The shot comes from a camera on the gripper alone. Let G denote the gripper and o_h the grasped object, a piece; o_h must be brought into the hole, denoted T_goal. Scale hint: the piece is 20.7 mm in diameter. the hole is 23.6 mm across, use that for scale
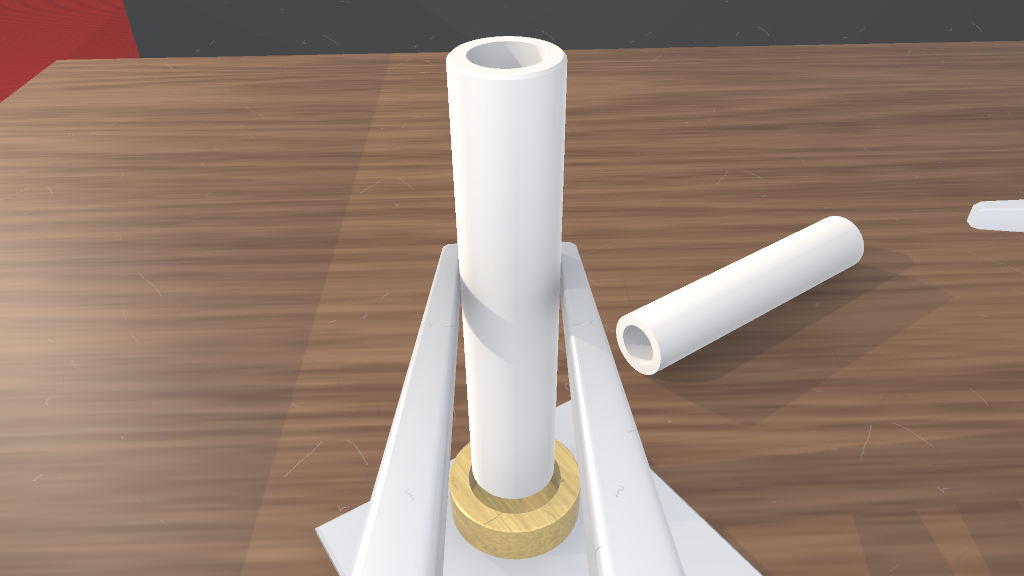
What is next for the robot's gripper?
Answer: It's lined up and straight, so push it straight in.

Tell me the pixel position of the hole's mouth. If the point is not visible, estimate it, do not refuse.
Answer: (514, 475)

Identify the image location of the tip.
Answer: (513, 465)

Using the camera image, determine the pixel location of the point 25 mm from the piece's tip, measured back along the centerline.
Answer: (511, 393)

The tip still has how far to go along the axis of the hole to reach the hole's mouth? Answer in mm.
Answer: 4.0 mm

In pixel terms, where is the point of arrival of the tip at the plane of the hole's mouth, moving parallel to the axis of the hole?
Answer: (513, 476)

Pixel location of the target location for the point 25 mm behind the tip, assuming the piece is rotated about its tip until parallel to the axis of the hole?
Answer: (512, 393)

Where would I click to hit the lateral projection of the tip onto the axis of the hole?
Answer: (514, 464)
